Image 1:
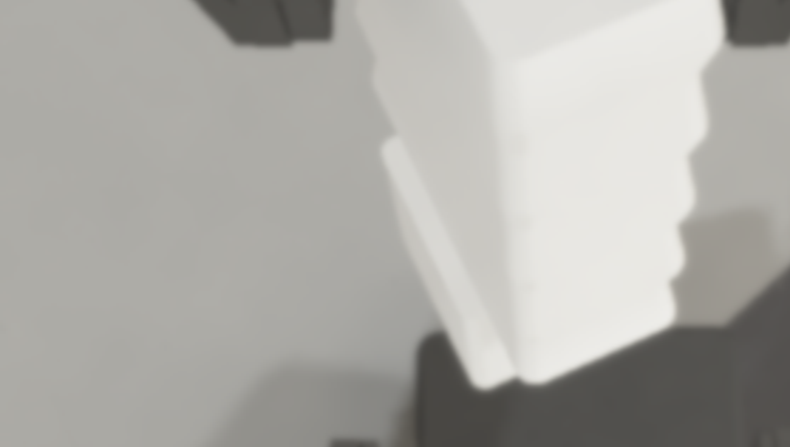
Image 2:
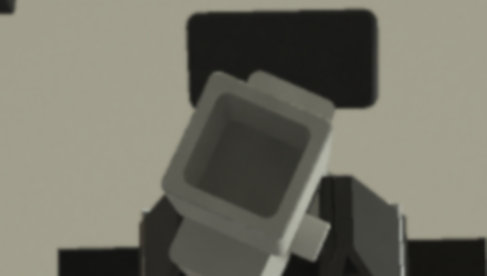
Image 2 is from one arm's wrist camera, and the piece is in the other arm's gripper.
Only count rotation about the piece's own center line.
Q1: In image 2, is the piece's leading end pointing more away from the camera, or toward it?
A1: Toward
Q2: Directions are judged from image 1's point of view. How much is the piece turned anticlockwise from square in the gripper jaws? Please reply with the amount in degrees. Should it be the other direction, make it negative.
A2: +26
